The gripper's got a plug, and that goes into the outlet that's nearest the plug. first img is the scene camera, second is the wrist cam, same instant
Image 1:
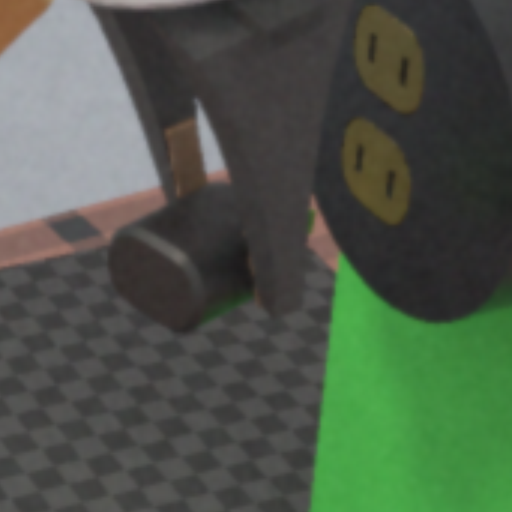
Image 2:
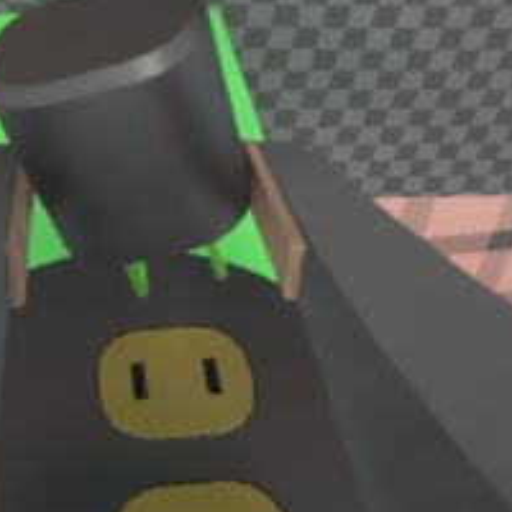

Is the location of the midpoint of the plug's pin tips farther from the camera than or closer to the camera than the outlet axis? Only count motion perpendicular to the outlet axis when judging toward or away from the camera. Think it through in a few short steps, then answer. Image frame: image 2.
Image 2: leading end at [180, 272], outlet at [175, 378]
Image 1: leading end at [291, 208], outlet at [374, 171]
Let g be the gap along the axis, d the offset away from image 2's camera, and s the offset to the right in image 2
s ≈ -1.1 mm
In image 2 it looks 16.1 mm out along the axis: 0.55 g + 0.84 d + 0.01 s = 16.1
In image 1 it looks 20.5 mm out along the axis: 0.85 g + 0.4 d + 0.35 s = 20.5
Solving: g = 22.5 mm, d = 4.5 mm
So: farther

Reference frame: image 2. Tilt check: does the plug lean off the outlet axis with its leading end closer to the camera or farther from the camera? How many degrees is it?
farther, 4°

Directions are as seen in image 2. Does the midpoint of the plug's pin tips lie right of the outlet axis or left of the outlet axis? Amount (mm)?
left, 1.1 mm

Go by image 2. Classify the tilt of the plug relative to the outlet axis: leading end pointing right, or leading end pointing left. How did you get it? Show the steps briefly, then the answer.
Leading end at [180, 272]
30 mm back along its center line: [128, 137]
If it were straight, that would be at [196, 126]
The difference has a component of 65.7 px left
At about 7.46 px/mm, that's 65.7 / 7.46 = 8.8 mm
Its tail end leans asin(8.8 / 30) = 17° that way, so its leading end points right
So: right
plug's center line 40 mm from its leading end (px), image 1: [175, 268]
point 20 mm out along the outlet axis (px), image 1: [302, 188]
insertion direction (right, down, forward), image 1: [0.89, -0.17, 0.42]
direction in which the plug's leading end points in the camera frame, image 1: [0.72, -0.28, 0.64]
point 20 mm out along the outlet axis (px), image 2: [184, 305]
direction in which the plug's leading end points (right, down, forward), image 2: [0.28, 0.70, 0.65]
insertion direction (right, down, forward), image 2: [-0.03, 0.75, 0.66]
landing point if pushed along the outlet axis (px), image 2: [172, 355]
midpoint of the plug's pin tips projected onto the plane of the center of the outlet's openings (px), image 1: [372, 188]

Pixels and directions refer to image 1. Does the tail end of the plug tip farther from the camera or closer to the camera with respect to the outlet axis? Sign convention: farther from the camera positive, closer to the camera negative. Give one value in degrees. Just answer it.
-15

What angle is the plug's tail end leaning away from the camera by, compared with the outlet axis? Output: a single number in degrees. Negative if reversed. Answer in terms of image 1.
-15
